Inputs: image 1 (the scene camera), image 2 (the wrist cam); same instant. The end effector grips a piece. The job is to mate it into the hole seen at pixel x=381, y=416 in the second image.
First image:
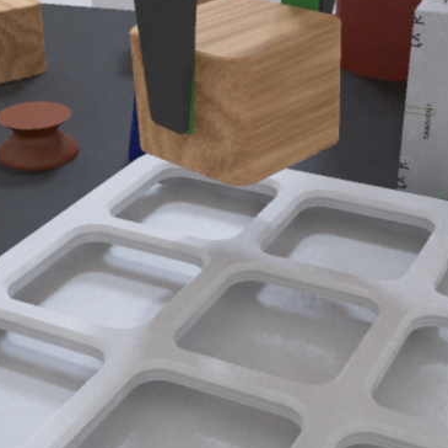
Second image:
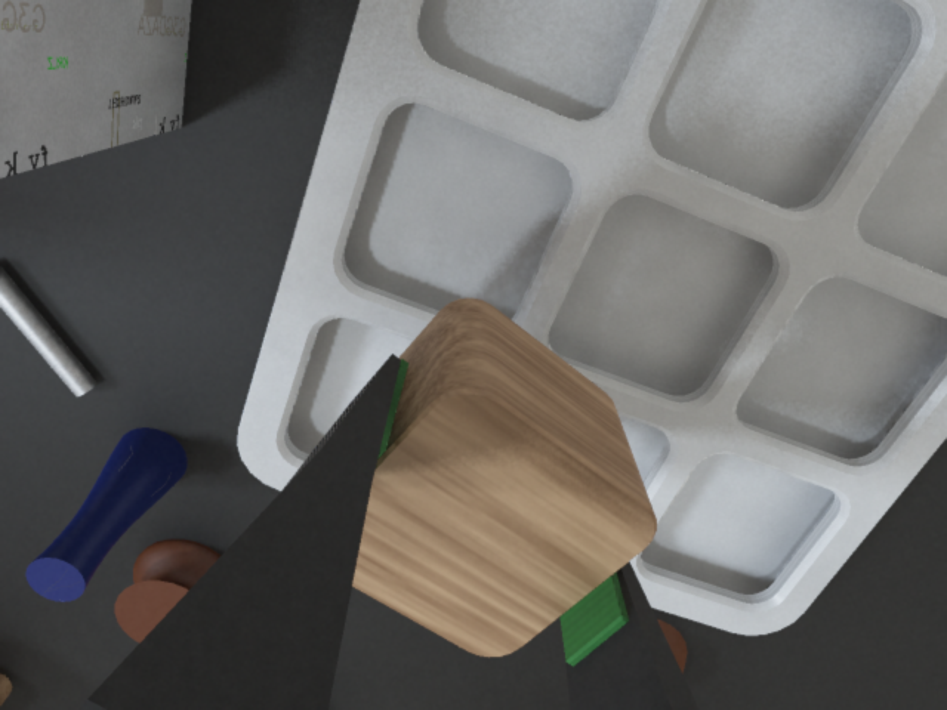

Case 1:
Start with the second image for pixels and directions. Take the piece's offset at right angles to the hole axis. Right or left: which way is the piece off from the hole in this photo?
It's off to the right.

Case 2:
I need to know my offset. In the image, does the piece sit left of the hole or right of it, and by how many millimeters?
Right of it, 26.9 mm

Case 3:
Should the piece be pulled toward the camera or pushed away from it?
pushed

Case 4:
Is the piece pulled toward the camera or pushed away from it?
pulled

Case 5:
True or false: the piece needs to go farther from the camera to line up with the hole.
True

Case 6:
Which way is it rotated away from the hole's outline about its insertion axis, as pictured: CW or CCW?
CW

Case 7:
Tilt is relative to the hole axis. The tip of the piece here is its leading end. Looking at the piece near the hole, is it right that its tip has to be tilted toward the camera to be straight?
No

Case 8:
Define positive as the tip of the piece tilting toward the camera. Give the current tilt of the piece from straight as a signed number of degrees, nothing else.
2
